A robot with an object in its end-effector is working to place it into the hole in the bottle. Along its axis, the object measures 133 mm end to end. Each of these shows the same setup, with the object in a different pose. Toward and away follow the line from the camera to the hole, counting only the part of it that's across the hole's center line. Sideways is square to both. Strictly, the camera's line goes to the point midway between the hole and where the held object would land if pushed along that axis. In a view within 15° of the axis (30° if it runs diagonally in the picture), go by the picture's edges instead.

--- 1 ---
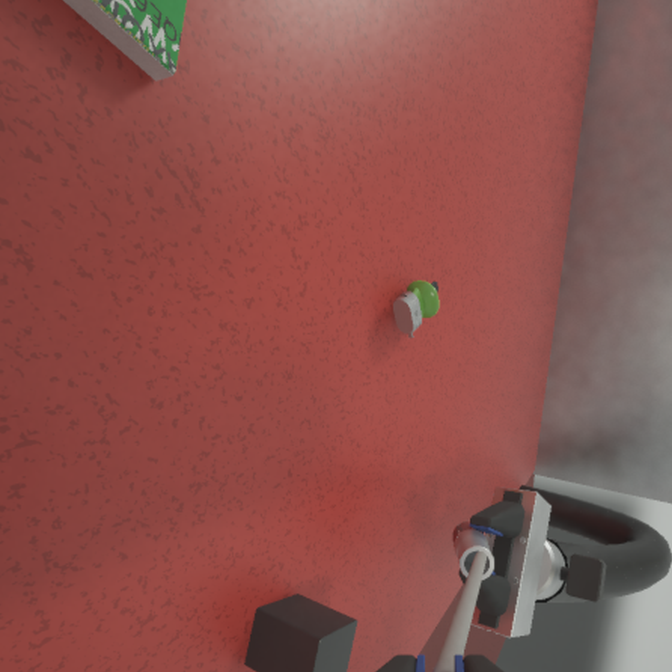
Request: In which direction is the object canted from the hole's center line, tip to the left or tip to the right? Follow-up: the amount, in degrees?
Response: Right, 10 degrees
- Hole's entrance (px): [477, 563]
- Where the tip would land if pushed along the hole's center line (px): [476, 545]

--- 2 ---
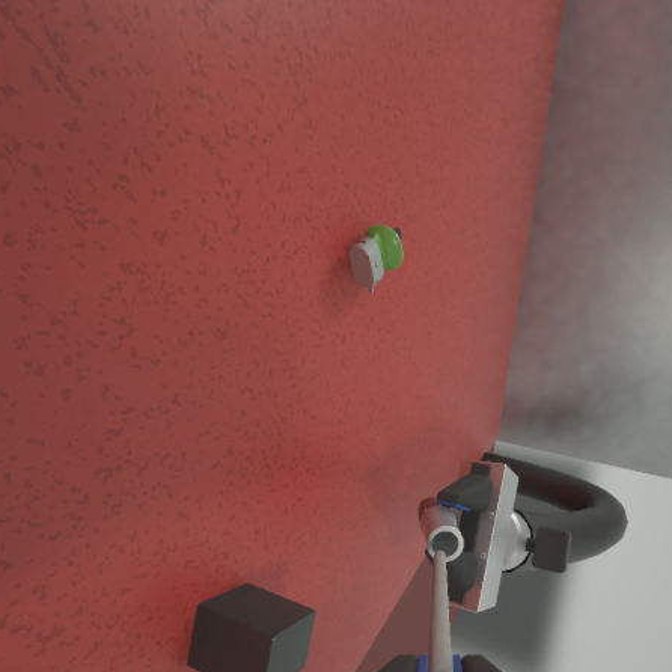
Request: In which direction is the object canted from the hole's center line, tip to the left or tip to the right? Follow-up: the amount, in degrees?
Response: Right, 4 degrees
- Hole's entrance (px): [445, 544]
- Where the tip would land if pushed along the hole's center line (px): [437, 549]

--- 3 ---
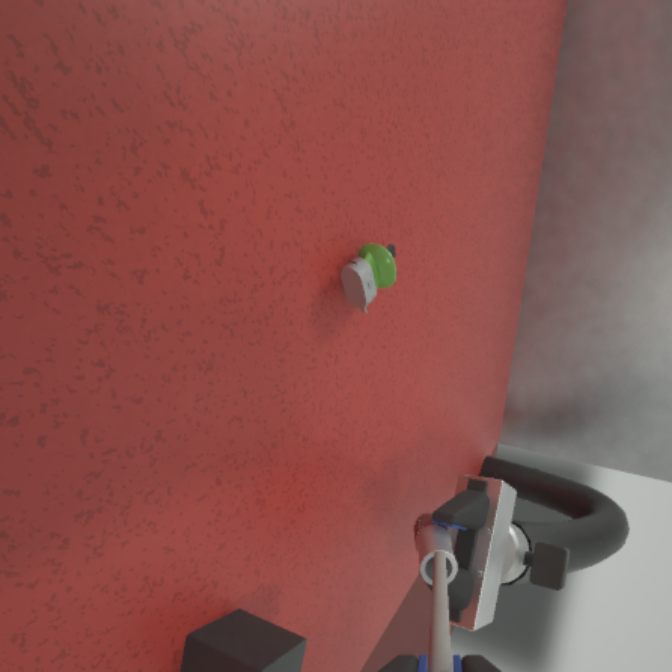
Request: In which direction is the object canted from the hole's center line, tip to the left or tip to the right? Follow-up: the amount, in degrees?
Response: Right, 4 degrees
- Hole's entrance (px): [438, 568]
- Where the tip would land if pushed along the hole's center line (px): [438, 551]

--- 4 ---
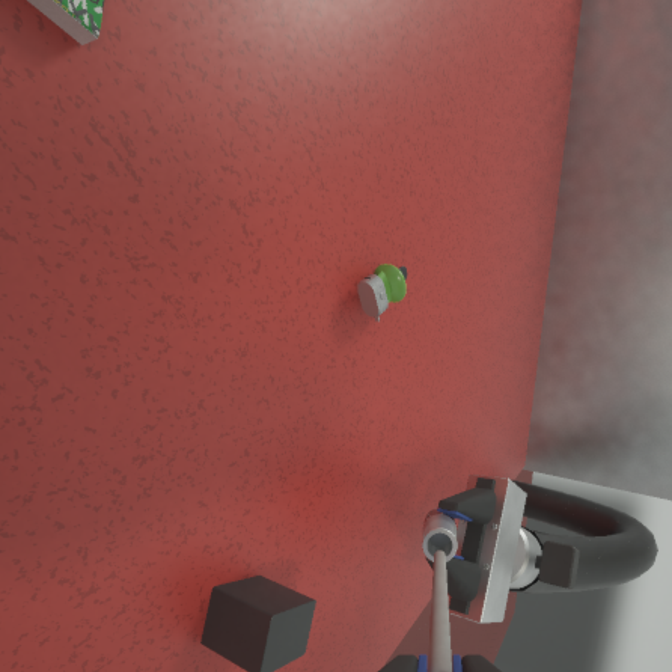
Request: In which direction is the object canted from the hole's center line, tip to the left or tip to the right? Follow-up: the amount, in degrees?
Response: 0 degrees
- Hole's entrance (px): [439, 545]
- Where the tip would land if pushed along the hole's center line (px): [439, 545]

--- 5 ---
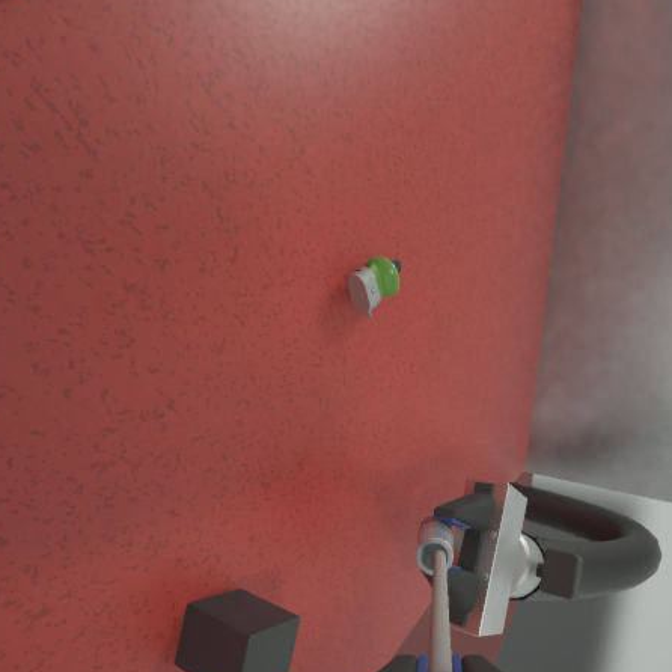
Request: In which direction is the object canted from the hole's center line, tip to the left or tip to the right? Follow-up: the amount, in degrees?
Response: 0 degrees
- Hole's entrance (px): [434, 556]
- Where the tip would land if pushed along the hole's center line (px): [439, 552]

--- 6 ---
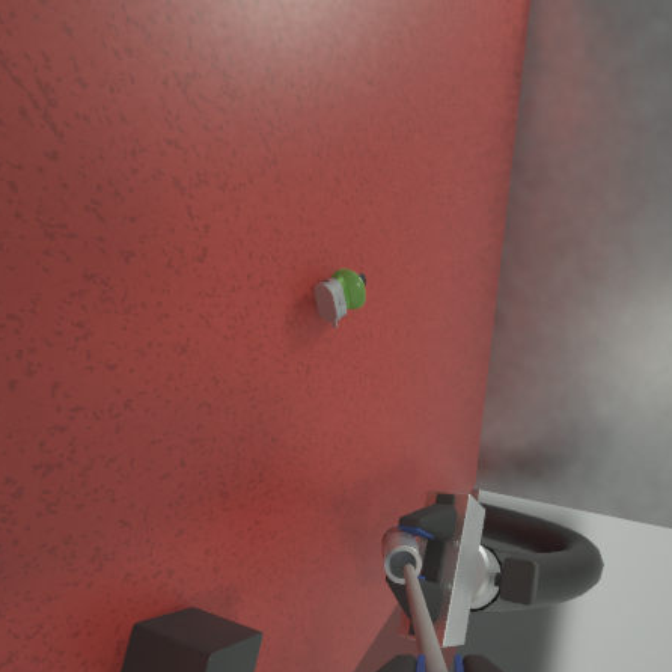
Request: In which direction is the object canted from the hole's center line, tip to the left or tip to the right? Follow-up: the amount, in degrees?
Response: 0 degrees
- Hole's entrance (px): [402, 564]
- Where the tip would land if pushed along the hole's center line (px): [407, 565]

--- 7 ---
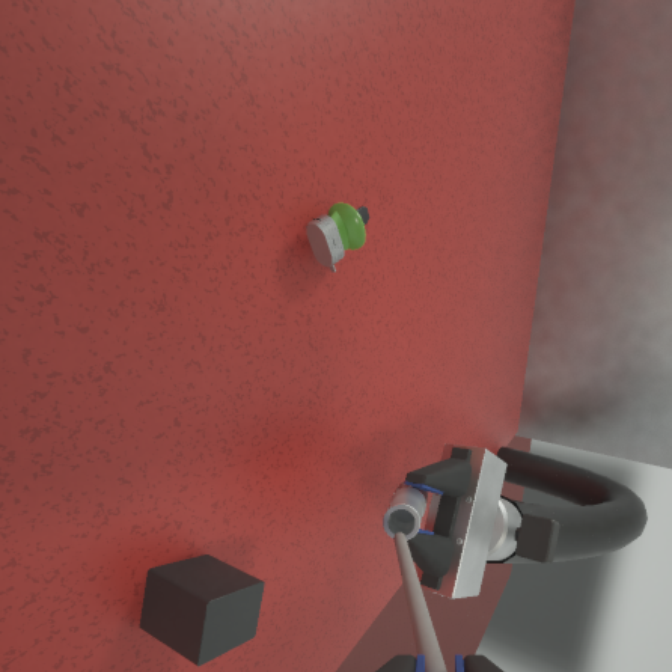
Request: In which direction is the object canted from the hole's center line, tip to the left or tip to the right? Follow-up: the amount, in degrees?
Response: Left, 10 degrees
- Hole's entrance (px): [401, 522]
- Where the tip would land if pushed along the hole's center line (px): [401, 532]

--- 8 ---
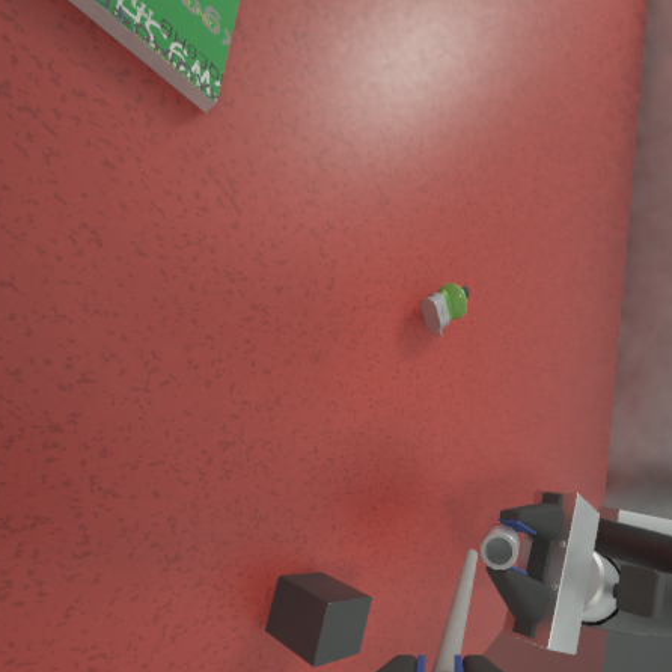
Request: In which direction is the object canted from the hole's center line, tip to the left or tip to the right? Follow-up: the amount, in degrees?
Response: Left, 3 degrees
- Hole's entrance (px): [498, 551]
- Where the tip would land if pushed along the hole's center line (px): [475, 551]
